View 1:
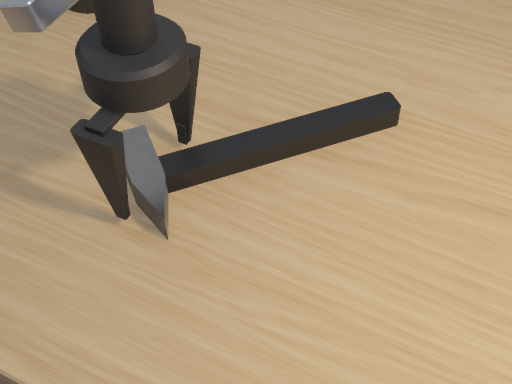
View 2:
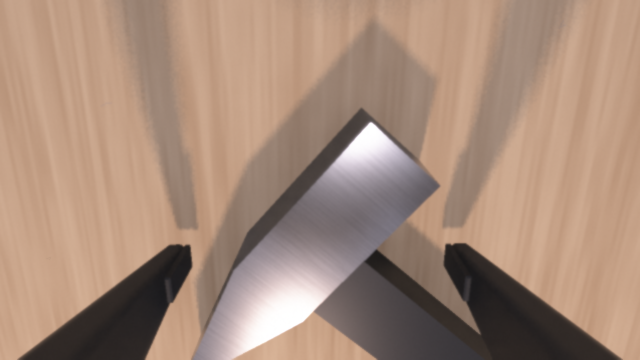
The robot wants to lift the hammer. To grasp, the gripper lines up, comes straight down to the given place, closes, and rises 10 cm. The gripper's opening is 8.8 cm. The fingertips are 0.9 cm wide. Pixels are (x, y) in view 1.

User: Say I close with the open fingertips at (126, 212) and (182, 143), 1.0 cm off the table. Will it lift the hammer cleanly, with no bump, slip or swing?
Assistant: Yes
